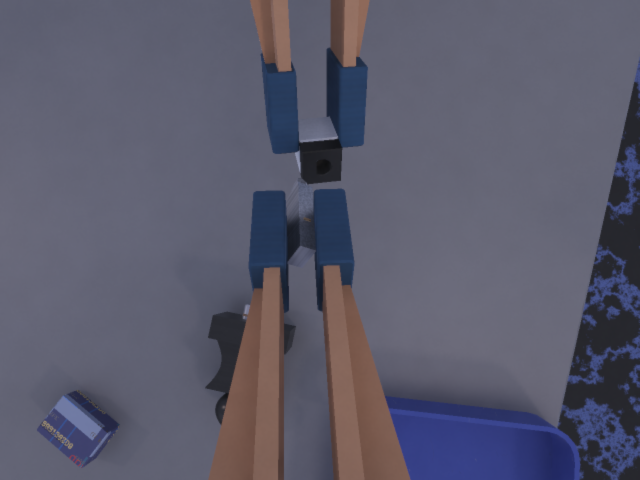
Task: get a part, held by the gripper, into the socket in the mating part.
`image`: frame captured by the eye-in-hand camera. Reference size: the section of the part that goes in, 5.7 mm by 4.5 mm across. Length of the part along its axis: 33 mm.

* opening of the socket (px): (322, 167)
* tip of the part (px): (298, 182)
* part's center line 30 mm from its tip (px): (300, 249)
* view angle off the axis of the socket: 37°
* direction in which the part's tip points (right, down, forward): [-0.05, -0.75, 0.65]
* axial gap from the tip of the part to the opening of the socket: 6.7 mm
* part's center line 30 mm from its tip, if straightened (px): (313, 242)
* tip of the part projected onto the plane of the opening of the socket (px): (295, 171)
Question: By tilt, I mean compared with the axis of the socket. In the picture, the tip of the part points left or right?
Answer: right
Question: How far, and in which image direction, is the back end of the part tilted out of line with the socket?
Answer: 8° to the left
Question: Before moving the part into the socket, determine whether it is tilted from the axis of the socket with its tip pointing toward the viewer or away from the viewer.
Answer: toward
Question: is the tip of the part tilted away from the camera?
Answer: no
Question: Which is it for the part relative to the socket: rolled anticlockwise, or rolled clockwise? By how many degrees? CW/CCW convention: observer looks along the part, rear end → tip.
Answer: clockwise, 28°
